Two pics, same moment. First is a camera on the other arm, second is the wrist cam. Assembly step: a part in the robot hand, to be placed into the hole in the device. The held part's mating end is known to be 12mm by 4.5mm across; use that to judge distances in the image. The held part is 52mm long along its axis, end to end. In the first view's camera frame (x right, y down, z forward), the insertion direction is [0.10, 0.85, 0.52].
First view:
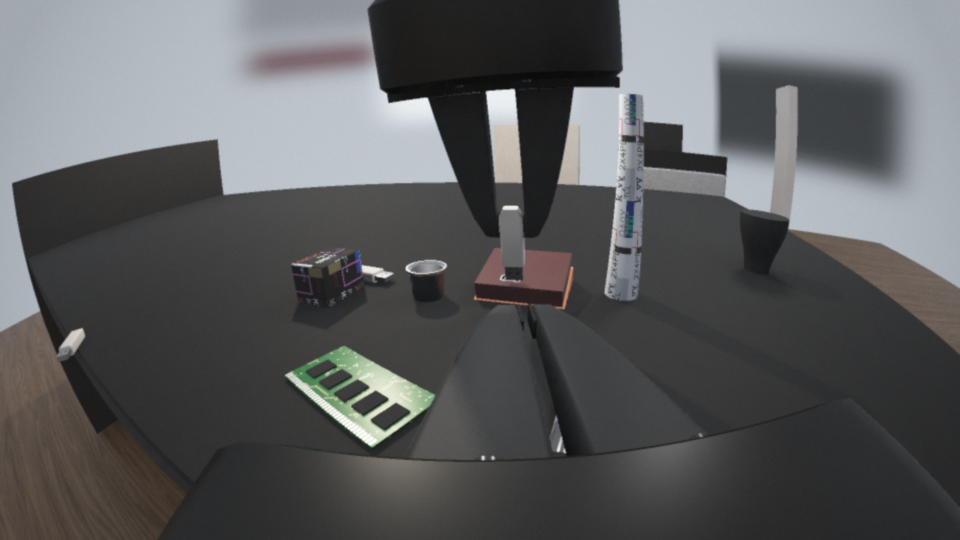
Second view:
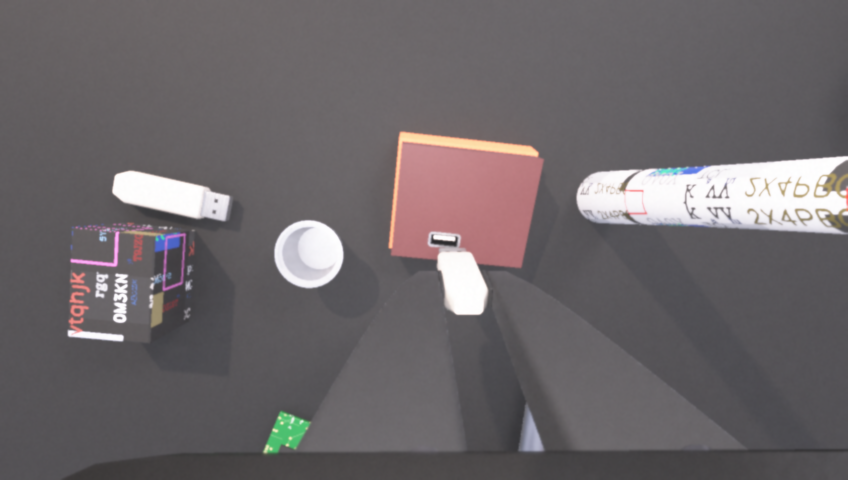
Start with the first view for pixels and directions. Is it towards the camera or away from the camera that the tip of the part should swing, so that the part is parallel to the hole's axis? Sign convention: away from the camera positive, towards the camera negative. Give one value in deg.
0.5

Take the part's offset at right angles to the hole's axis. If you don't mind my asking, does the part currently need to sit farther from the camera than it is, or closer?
farther

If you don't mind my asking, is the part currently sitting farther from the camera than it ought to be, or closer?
closer

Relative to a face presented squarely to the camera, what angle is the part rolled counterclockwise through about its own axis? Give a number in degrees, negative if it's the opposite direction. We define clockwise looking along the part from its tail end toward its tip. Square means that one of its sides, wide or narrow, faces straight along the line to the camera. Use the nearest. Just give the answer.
-9.1
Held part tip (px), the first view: (514, 278)
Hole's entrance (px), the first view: (510, 278)
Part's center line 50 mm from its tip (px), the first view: (510, 211)
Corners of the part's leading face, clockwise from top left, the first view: (506, 276), (523, 277), (522, 281), (505, 280)
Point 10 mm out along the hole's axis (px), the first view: (510, 266)
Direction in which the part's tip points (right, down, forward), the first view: [0.09, 0.85, 0.52]
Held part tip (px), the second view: (451, 252)
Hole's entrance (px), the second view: (444, 240)
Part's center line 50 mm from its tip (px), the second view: (467, 303)
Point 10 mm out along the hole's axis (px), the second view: (446, 247)
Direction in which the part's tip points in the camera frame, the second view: [-0.02, -0.30, 0.95]
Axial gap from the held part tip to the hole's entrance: 2.8 mm
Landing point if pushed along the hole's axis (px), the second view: (451, 250)
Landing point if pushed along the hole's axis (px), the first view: (514, 282)

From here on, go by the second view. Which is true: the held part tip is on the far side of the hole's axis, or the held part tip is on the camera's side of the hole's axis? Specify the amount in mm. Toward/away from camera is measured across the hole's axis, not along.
Far side, 5.6 mm

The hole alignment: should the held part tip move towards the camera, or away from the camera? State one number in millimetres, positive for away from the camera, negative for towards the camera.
-5.6
